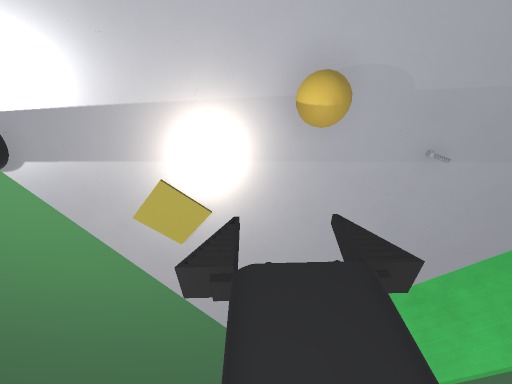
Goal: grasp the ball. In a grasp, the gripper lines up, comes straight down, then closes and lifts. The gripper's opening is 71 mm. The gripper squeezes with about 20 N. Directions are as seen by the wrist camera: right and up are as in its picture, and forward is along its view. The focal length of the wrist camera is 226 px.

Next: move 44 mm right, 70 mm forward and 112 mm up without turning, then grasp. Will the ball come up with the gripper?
Yes
